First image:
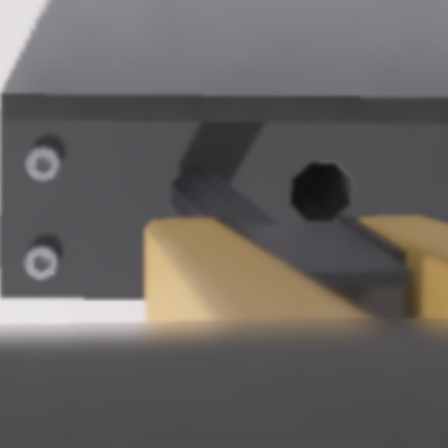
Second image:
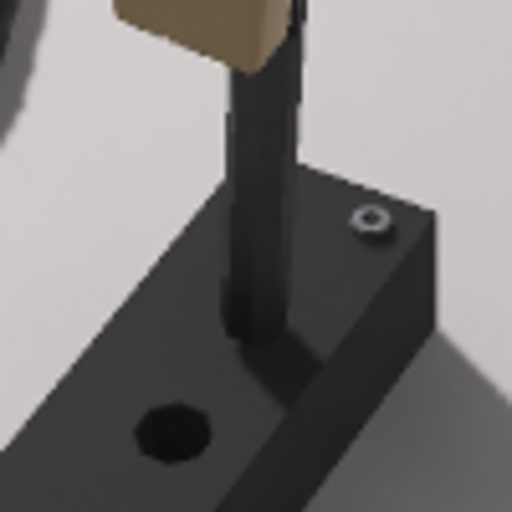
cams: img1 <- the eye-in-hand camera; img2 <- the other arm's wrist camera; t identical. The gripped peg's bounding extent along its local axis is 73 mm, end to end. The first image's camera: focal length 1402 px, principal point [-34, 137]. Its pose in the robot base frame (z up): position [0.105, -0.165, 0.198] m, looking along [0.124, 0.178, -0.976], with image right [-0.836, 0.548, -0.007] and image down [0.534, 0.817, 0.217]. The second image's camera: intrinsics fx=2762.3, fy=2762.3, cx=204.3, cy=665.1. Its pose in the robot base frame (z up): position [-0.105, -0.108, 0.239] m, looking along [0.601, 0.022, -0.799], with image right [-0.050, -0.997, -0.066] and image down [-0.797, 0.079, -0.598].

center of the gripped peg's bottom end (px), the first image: [197, 193]
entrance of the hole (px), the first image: [321, 192]
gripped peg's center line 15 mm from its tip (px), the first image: [218, 212]
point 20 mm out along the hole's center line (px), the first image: [362, 235]
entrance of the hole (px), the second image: [174, 433]
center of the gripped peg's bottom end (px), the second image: [253, 320]
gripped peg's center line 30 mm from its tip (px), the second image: [262, 124]
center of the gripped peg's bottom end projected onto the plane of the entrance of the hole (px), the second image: [254, 332]
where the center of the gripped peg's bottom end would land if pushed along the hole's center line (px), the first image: [195, 189]
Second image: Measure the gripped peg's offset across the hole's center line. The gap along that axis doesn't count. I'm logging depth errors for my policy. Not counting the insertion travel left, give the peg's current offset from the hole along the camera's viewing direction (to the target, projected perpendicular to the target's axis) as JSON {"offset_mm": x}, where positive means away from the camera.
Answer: {"offset_mm": 13.6}
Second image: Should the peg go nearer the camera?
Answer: Yes
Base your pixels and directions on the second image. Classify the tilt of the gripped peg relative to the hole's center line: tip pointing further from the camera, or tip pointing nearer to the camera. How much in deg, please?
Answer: further, 4°
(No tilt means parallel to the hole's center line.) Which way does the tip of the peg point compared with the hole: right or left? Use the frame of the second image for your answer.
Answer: Left
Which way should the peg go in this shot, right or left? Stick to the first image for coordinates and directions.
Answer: It should go right.
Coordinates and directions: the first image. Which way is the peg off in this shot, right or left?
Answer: It's off to the left.
